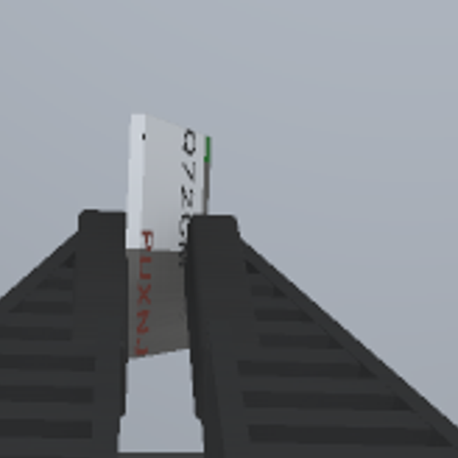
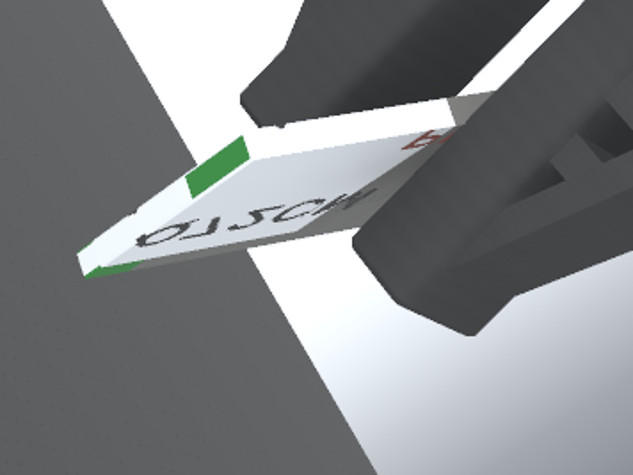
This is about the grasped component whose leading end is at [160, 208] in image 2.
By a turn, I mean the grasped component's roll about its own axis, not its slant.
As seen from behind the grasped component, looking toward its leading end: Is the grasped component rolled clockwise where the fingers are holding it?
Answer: No
